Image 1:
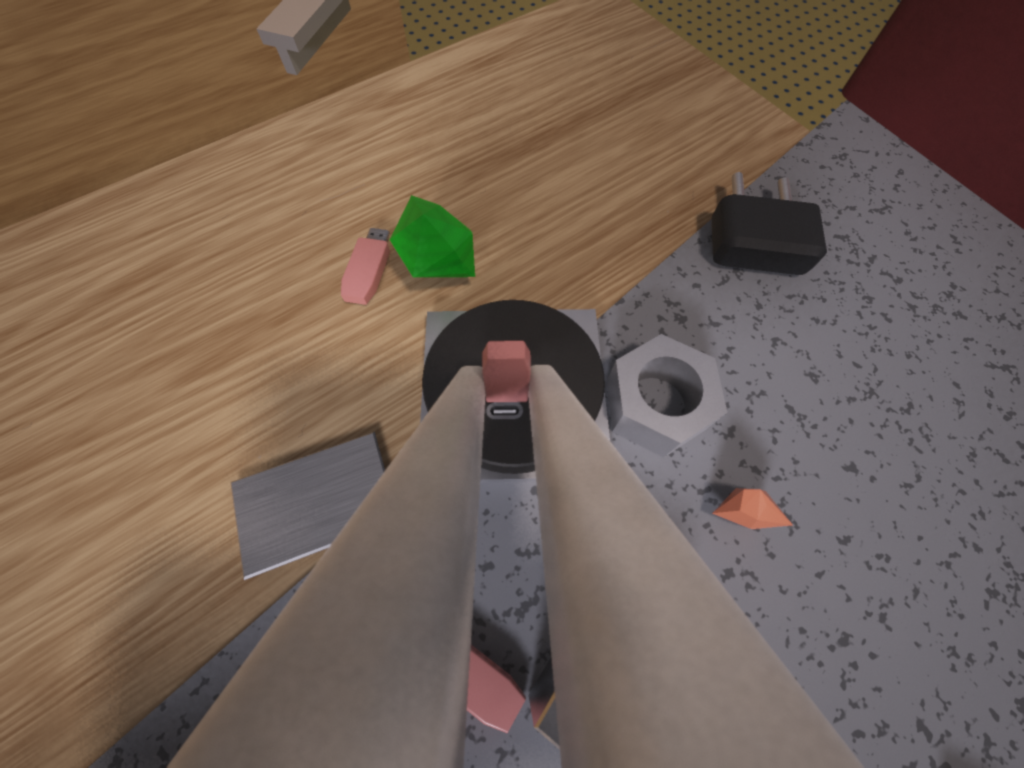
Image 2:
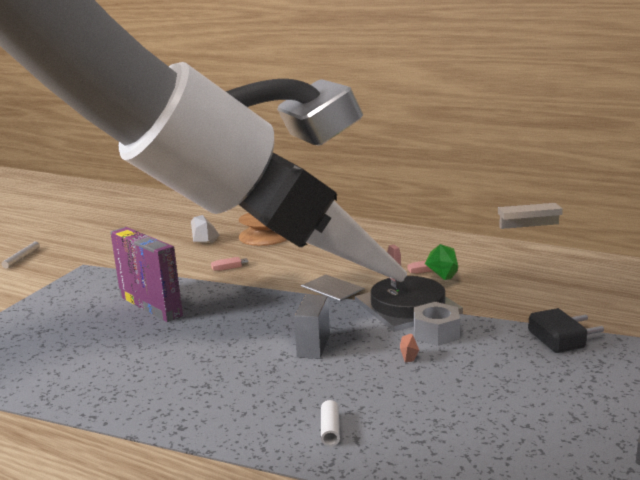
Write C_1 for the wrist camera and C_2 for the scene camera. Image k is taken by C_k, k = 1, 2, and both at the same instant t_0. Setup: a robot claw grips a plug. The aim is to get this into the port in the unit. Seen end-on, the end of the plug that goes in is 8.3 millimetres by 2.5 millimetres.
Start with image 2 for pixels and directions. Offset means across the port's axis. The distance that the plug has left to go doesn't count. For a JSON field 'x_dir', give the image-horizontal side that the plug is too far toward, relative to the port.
right
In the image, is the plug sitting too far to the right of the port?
Yes
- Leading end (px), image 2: (394, 286)
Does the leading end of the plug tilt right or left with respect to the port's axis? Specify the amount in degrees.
0°
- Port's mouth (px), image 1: (504, 410)
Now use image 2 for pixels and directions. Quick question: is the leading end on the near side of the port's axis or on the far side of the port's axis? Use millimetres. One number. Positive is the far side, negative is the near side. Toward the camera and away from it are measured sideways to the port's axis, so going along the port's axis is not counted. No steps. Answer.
0.0
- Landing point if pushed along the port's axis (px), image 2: (394, 292)
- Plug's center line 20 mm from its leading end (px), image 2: (394, 262)
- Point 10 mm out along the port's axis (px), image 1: (504, 398)
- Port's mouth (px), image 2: (392, 292)
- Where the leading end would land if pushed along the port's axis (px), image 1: (507, 406)
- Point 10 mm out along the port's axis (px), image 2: (392, 280)
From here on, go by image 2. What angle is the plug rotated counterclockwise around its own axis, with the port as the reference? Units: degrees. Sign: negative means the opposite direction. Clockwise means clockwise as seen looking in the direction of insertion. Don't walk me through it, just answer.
0
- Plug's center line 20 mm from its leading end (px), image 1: (506, 373)
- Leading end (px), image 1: (507, 401)
